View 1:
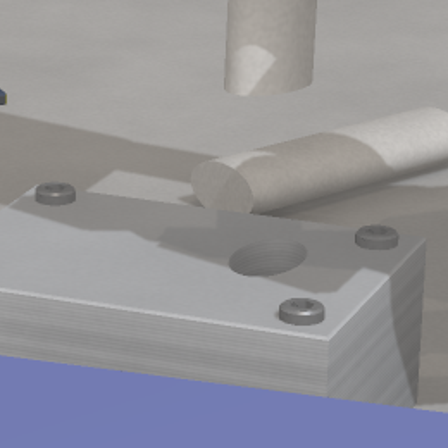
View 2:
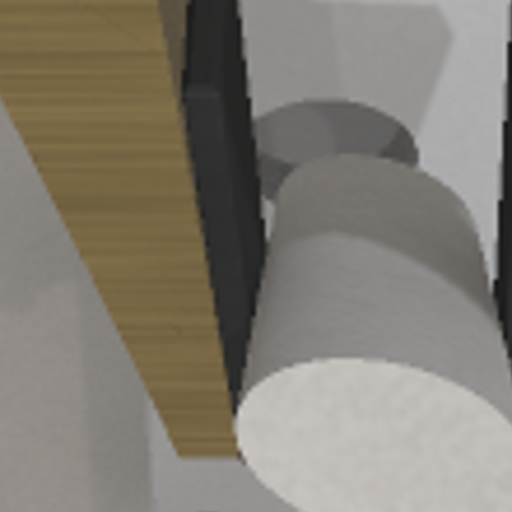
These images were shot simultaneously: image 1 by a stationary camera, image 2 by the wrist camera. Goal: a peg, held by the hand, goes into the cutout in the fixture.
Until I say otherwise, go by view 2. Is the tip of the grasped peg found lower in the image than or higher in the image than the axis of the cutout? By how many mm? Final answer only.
0.1 mm higher
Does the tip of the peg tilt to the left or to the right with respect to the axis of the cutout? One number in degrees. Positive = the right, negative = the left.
3
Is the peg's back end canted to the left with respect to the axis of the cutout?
yes
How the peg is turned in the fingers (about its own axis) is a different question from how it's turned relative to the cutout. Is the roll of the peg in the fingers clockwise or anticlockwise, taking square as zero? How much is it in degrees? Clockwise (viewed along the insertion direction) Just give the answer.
15° clockwise
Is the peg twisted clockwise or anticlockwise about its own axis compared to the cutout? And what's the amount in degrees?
13° clockwise
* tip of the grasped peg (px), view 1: (268, 84)
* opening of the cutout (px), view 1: (268, 257)
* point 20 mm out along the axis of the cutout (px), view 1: (273, 114)
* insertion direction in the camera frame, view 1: [0.00, 0.91, 0.41]
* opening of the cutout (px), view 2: (327, 157)
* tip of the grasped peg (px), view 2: (378, 221)
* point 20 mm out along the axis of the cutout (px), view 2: (337, 209)
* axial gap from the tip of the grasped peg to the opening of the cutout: 24.9 mm
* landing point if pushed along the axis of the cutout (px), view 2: (360, 156)
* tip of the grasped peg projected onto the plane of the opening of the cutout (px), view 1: (262, 264)
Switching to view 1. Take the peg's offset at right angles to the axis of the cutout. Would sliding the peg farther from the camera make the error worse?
No
